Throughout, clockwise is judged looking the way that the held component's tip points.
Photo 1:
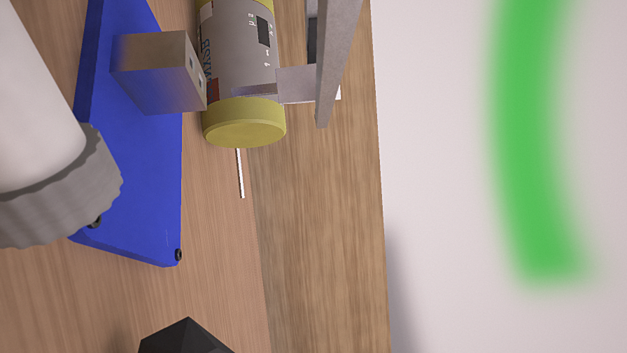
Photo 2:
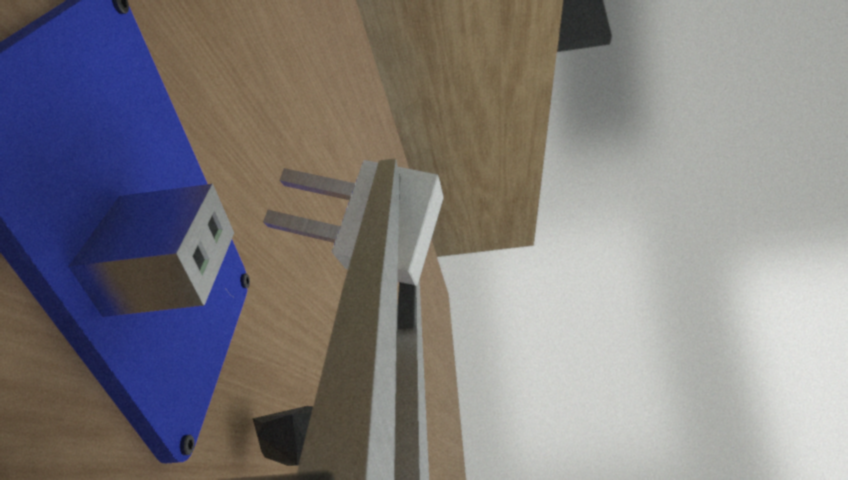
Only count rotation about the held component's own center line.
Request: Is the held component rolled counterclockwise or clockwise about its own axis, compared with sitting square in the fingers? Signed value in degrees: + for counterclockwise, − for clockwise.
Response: 30
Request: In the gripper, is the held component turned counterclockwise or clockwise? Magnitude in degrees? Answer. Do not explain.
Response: Counterclockwise, 30°
